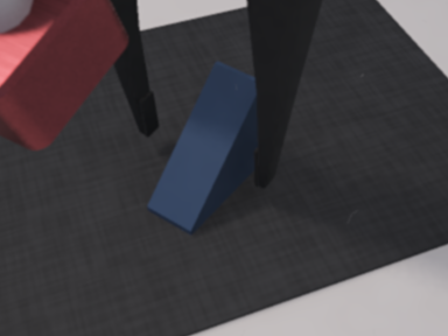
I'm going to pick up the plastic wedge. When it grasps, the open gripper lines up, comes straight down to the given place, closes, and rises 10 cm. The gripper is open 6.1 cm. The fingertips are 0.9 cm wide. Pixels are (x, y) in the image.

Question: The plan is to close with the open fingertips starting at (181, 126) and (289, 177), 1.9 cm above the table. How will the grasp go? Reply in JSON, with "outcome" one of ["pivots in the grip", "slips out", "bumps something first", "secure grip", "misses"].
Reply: {"outcome": "secure grip"}
